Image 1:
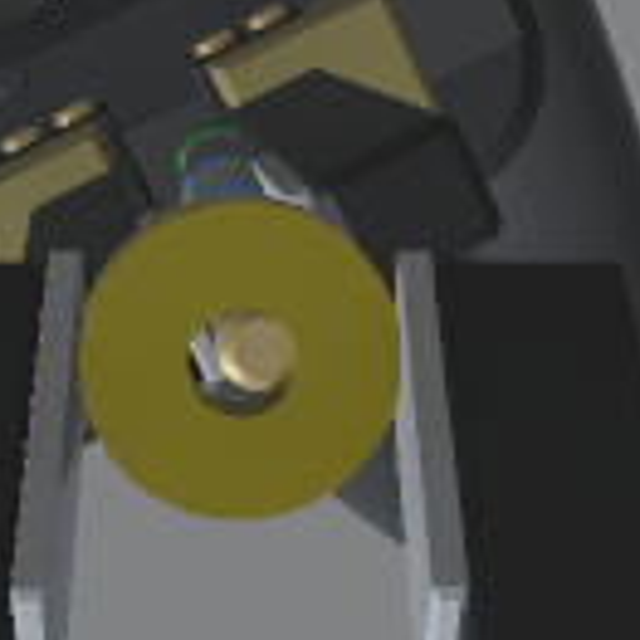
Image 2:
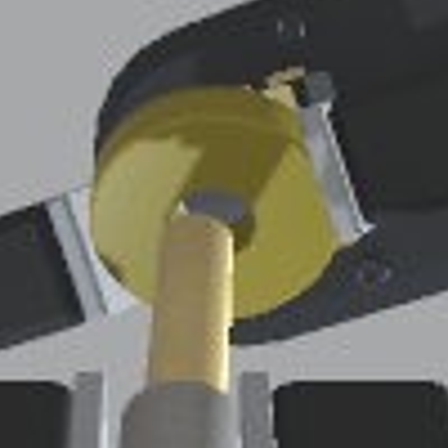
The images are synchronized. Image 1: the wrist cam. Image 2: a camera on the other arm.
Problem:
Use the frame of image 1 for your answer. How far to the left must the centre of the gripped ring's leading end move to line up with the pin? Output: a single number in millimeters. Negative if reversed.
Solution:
-1.8
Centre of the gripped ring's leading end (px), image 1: (237, 348)
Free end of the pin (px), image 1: (262, 349)
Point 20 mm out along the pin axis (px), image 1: (280, 423)
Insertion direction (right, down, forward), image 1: [-0.05, -0.15, 0.99]
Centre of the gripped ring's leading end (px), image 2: (214, 224)
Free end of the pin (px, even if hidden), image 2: (196, 236)
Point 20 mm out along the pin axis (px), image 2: (205, 109)
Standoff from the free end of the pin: 0.5 mm
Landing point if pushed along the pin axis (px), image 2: (213, 227)
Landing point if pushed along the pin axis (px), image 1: (237, 346)
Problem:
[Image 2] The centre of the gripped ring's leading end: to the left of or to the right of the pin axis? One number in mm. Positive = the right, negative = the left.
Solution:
+1.4
